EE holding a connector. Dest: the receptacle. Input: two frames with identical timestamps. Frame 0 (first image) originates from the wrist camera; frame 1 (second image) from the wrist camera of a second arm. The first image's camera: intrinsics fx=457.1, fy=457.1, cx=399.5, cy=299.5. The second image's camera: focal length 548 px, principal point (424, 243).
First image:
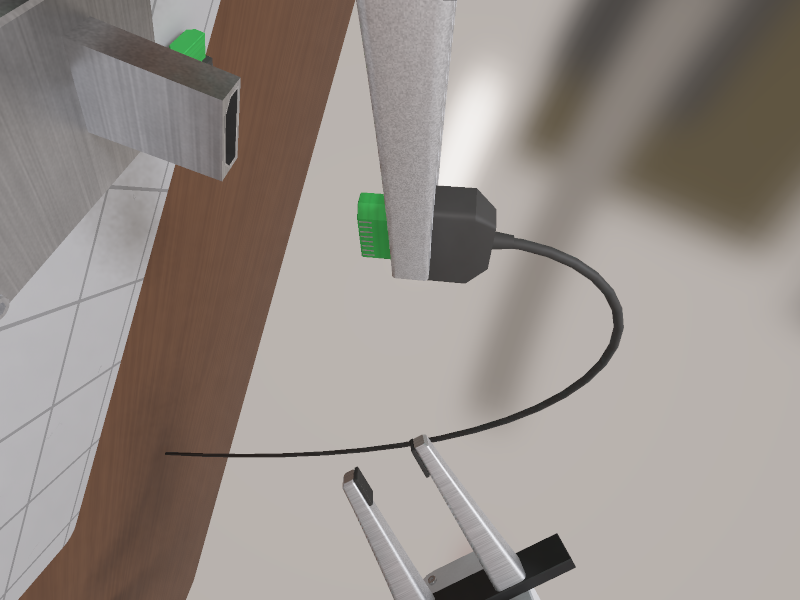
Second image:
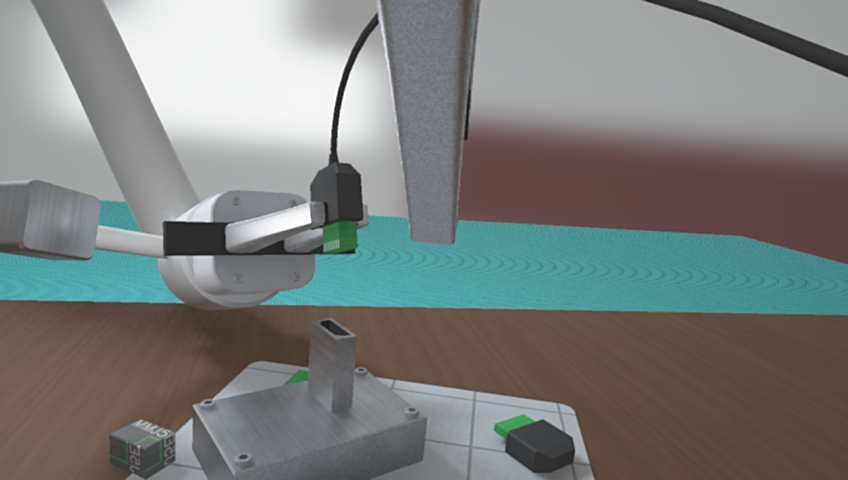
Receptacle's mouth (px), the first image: (230, 132)
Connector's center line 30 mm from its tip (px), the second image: (335, 184)
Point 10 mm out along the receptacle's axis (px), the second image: (334, 308)
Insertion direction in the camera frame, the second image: [-0.09, 0.98, 0.20]
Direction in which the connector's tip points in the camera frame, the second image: [0.07, 0.99, -0.10]

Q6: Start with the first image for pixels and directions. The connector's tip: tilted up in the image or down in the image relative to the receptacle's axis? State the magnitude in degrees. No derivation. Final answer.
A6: Down, 16 degrees

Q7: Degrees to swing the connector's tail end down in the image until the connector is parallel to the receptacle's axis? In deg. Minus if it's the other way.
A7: 16
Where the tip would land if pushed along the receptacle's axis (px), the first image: (221, 178)
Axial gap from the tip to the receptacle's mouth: 41.4 mm
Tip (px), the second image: (338, 250)

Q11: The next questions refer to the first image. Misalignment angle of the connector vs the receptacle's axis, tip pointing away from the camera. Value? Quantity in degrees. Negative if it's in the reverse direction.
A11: 12

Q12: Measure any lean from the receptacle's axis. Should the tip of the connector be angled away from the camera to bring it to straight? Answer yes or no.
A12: no

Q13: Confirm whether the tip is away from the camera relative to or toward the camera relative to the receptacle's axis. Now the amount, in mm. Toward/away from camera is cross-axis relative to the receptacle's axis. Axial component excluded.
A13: Away, 3.6 mm
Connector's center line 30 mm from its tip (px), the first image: (464, 238)
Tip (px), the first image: (361, 229)
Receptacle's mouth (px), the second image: (333, 328)
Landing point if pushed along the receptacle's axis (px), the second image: (333, 338)
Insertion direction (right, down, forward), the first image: [-0.93, -0.33, -0.15]
